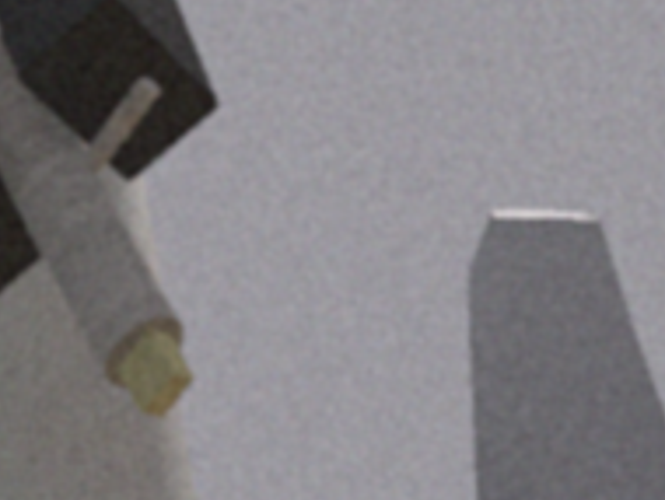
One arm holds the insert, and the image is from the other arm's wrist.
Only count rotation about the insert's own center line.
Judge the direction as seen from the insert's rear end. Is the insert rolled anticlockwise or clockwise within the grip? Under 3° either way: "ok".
clockwise

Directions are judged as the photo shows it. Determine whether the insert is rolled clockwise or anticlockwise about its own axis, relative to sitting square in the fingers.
anticlockwise
